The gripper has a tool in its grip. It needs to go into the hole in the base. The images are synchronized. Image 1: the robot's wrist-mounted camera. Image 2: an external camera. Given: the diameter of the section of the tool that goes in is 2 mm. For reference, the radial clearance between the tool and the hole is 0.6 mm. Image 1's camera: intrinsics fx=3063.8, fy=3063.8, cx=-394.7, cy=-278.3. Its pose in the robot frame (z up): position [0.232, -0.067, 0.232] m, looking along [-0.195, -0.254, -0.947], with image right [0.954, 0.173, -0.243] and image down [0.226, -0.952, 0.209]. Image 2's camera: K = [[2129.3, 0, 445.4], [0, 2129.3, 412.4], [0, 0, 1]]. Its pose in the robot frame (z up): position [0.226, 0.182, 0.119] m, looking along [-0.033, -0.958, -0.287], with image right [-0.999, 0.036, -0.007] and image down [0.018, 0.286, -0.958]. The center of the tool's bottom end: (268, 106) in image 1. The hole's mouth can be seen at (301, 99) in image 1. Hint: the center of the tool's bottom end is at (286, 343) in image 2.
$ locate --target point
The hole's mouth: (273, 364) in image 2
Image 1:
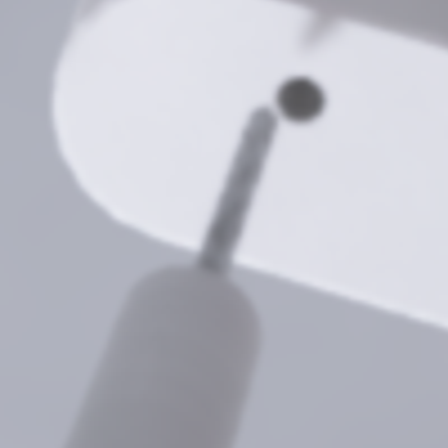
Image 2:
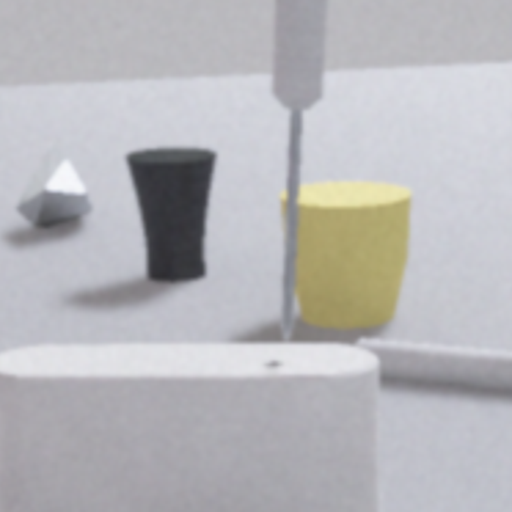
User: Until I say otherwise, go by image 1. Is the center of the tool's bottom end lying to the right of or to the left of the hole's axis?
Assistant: left

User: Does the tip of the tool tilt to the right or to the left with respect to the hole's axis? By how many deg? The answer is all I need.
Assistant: 4 deg right

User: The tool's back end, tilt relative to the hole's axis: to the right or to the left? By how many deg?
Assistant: 4 deg left

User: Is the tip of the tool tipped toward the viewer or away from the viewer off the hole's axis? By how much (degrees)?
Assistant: 0 deg
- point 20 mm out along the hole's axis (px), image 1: (291, 206)
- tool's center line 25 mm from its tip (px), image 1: (219, 245)
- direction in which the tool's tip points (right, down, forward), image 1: [0.31, -0.21, 0.93]
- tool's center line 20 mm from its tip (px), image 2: (291, 214)
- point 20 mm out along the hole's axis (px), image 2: (269, 236)
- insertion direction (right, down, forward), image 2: [0.01, 0.96, 0.29]
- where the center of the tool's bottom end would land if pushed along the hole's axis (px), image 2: (286, 364)
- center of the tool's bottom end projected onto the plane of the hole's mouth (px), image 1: (270, 90)
